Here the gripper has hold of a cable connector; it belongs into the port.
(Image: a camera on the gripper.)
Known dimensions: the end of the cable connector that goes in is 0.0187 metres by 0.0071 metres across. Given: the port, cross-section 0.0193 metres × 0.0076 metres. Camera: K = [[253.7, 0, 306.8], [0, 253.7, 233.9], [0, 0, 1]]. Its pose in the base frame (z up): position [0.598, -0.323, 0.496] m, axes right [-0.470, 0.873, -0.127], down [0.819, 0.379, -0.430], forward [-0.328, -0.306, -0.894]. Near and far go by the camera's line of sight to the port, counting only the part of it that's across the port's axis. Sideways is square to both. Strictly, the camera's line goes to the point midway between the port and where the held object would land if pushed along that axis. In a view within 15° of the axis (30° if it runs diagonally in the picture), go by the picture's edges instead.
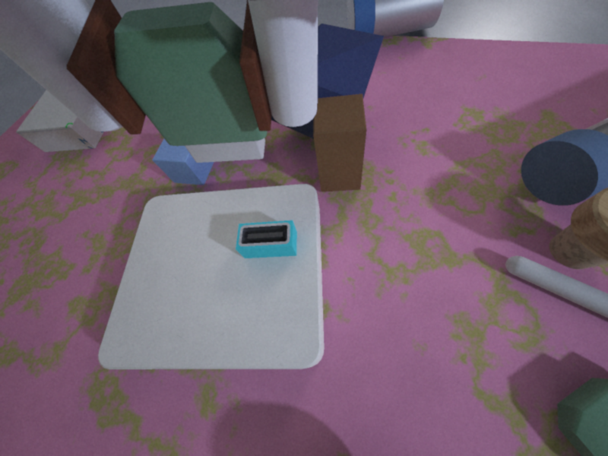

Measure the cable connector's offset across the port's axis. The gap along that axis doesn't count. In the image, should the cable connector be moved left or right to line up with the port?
Left
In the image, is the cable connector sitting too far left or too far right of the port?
Right
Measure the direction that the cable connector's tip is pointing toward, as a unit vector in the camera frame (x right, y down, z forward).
[0.09, 0.43, 0.90]
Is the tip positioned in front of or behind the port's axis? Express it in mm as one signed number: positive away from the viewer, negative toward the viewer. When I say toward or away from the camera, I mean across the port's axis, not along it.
+3.5
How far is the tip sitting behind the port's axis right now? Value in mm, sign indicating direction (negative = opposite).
+3.5
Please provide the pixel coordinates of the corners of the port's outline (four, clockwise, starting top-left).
[242, 227], [287, 224], [287, 241], [241, 244]
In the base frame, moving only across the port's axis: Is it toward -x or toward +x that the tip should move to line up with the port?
+x
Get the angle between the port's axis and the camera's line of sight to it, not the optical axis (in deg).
30.7°
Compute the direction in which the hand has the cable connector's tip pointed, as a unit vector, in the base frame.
[0.02, -0.03, -1.00]
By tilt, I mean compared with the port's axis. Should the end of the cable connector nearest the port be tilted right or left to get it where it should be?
right
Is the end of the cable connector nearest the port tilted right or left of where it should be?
left
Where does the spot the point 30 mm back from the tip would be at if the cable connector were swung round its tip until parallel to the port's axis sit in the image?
[161, 24]
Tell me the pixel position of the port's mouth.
[264, 234]
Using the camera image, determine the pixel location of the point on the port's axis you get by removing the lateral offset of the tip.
[221, 167]
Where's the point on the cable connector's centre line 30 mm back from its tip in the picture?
[168, 23]
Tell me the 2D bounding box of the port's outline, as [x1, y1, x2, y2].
[241, 224, 287, 244]
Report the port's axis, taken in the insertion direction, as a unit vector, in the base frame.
[0.00, 0.00, -1.00]
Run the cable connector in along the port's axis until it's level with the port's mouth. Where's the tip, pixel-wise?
[270, 222]
